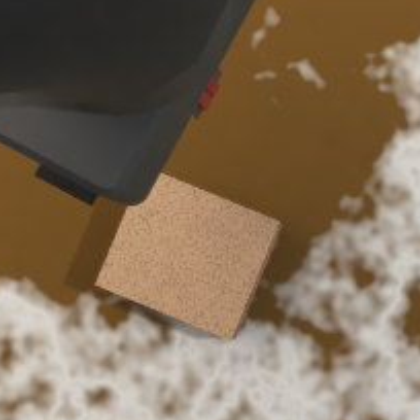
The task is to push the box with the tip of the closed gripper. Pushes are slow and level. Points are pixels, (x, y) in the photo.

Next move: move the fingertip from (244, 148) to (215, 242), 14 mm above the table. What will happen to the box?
It slides, and turns clockwise by about 5° (seen from above).
